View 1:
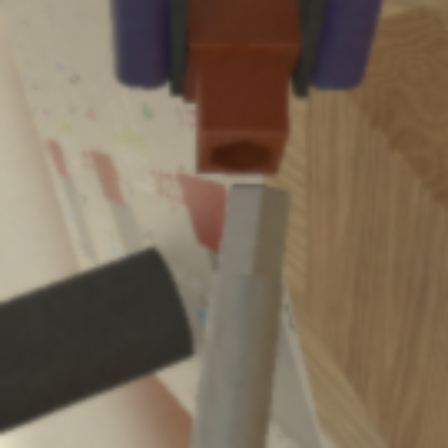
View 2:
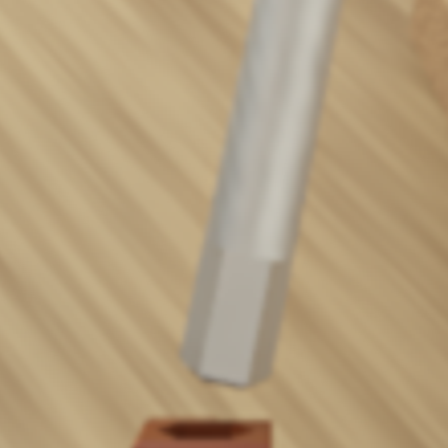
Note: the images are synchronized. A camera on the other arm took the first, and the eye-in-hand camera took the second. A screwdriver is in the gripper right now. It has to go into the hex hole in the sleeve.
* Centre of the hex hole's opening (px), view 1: x=241, y=156
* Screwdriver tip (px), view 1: x=259, y=191
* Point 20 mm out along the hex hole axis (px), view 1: x=247, y=332
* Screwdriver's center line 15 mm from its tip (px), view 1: x=242, y=327
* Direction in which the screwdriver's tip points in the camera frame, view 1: [0.15, -0.92, 0.36]
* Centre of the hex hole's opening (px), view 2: x=205, y=429
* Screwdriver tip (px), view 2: x=223, y=373
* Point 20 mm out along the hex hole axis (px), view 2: x=217, y=160
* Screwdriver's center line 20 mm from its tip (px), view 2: x=274, y=122
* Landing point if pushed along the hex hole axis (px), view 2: x=221, y=424
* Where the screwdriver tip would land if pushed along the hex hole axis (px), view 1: x=257, y=161

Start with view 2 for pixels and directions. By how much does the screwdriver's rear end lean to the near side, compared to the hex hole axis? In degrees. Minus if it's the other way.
8

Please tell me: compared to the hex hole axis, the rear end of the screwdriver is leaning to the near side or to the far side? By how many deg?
8 deg to the near side

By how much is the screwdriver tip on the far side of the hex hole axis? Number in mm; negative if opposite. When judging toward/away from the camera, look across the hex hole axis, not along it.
2

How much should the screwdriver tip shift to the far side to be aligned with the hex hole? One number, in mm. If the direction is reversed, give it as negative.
-2

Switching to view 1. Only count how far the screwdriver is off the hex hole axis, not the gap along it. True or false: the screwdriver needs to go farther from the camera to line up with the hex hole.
False

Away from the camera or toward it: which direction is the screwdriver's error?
Away from the camera.

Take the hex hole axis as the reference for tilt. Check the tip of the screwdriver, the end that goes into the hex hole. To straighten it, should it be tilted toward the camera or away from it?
Away from it

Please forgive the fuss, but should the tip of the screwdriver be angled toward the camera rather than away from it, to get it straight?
No
